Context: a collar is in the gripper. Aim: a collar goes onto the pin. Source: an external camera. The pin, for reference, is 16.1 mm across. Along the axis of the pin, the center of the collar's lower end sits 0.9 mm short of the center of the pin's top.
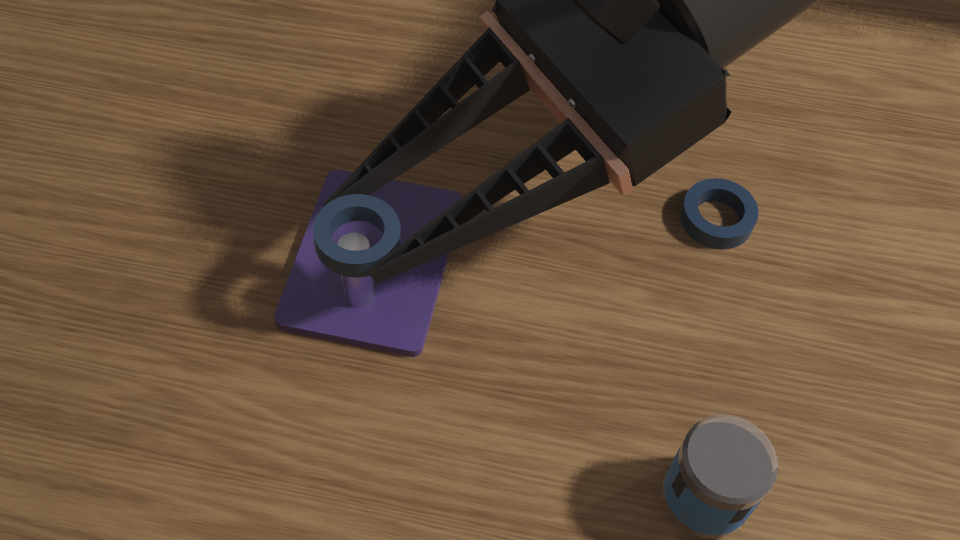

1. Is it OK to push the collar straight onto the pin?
Yes. It's lined up and straight, so guide it straight on.
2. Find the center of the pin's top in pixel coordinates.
(353, 245)
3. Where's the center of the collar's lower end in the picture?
(357, 242)
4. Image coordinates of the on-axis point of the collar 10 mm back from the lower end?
(357, 230)
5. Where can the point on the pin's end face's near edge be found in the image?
(354, 259)
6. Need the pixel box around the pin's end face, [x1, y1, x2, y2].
[336, 232, 369, 259]
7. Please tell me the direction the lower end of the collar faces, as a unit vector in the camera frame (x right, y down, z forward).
[-0.06, 0.56, 0.83]
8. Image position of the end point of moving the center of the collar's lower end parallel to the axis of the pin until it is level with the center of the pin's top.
(357, 243)
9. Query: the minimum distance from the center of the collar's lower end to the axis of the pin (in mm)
2.8 mm
